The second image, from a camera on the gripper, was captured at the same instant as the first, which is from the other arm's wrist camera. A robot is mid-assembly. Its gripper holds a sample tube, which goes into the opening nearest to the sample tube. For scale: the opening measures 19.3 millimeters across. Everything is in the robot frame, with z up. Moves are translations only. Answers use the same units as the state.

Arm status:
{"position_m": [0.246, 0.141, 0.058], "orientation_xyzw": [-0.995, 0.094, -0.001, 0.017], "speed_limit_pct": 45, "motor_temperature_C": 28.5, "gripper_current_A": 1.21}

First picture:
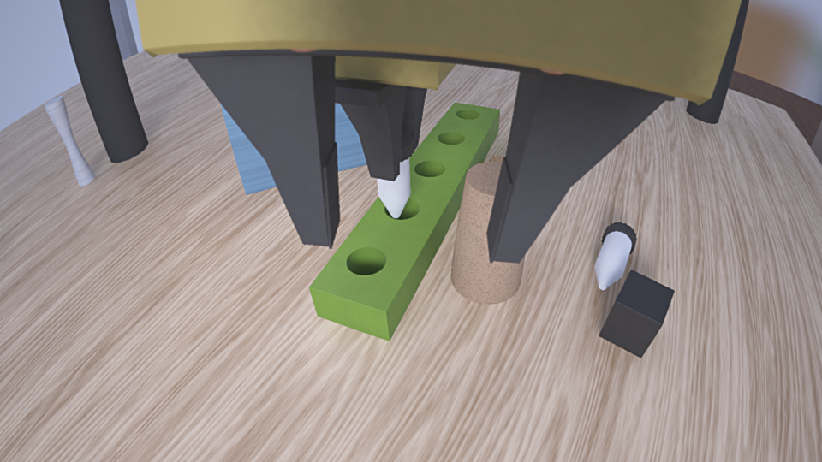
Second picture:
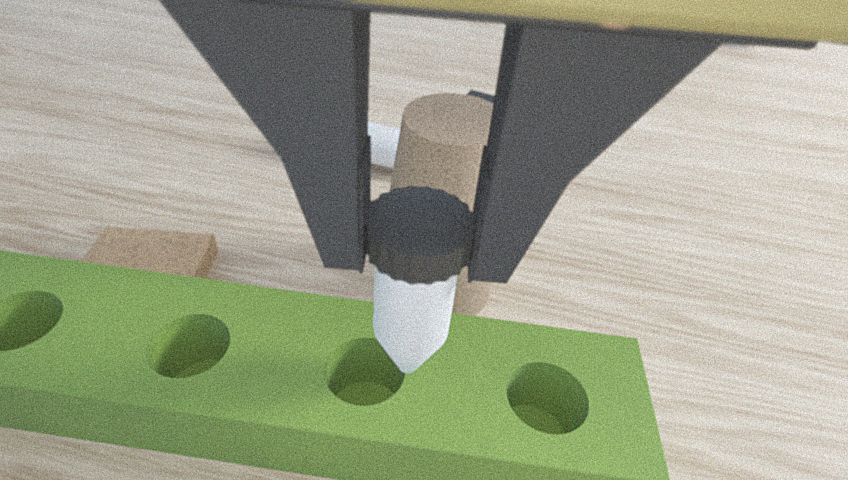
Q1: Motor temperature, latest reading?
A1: 28.5 C
